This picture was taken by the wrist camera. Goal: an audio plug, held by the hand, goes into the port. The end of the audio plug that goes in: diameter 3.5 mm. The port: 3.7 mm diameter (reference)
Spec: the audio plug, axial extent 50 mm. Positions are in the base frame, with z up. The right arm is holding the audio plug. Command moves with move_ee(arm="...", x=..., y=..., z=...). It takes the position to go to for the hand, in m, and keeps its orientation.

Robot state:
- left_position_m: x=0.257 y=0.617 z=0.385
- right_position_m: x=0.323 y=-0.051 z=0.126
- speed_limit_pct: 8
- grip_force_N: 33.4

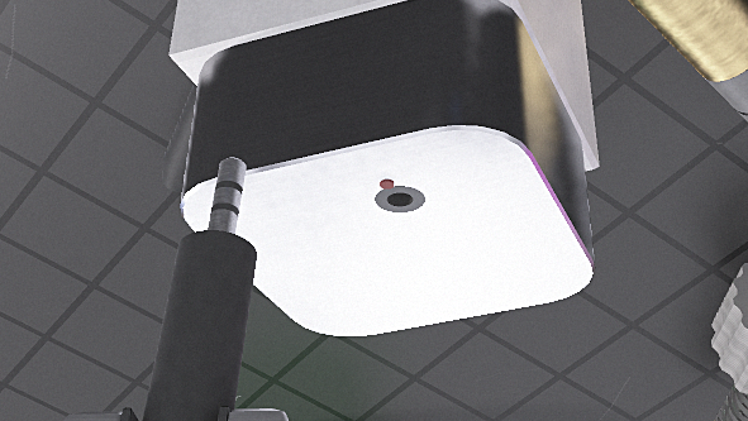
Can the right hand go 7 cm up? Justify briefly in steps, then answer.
Now at x=0.323 y=-0.051 z=0.126
Move by x=0.000 y=0.000 z=0.070
x: 0.323 + 0.000 = 0.323
y: -0.051 + 0.000 = -0.051
z: 0.126 + 0.070 = 0.196
So: move_ee(arm="right", x=0.323, y=-0.051, z=0.196)
